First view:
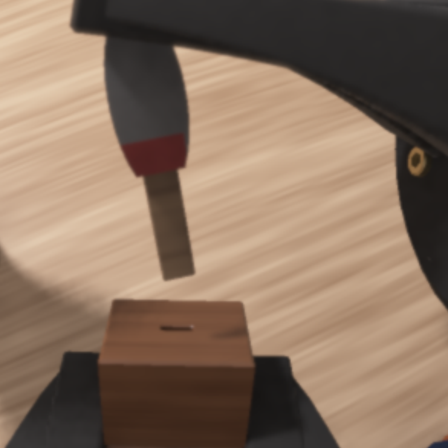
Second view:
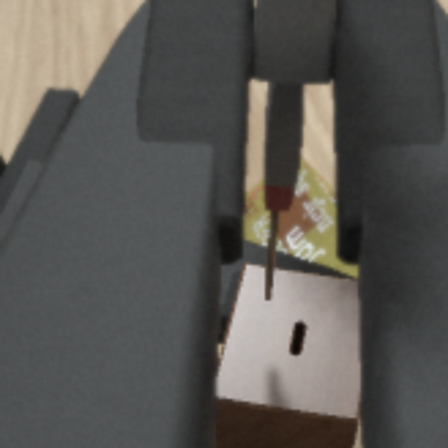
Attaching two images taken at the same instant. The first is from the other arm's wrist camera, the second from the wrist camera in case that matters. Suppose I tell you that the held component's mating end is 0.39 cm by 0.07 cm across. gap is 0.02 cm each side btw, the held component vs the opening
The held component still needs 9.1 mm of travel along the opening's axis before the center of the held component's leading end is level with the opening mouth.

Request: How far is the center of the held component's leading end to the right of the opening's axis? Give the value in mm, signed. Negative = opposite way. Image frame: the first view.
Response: 0

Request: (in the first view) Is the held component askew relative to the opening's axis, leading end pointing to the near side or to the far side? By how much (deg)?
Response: 1° to the near side

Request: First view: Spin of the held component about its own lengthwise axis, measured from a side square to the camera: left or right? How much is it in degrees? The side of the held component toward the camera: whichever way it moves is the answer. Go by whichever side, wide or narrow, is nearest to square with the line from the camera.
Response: 4° right

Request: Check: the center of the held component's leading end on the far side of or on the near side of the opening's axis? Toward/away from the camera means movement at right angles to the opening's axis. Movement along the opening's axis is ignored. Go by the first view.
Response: near side

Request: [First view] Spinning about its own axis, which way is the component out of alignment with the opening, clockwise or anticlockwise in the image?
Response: It's out anticlockwise.

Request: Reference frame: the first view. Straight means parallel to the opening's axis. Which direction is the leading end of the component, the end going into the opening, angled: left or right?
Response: right

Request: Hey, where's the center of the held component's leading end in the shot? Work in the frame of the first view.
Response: (179, 277)

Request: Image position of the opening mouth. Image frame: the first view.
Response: (177, 327)

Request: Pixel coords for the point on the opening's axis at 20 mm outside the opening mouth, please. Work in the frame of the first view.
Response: (180, 177)

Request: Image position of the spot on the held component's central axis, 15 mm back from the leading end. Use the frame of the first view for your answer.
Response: (156, 151)

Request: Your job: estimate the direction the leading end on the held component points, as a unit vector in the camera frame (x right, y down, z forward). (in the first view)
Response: [0.17, 0.88, 0.45]

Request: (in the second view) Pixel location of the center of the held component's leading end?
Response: (268, 288)

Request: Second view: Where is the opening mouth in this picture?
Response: (298, 338)

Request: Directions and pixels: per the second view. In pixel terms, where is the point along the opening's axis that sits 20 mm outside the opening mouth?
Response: (307, 228)

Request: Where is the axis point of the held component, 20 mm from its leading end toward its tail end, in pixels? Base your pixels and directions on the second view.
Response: (282, 133)

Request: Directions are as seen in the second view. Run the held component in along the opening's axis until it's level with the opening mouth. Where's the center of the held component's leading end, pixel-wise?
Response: (266, 334)

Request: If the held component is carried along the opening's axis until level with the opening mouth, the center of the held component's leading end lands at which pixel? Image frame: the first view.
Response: (177, 342)

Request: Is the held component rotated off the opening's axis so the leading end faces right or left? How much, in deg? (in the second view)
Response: 2° left

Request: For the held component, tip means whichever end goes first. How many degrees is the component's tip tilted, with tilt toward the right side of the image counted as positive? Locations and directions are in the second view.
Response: -2°
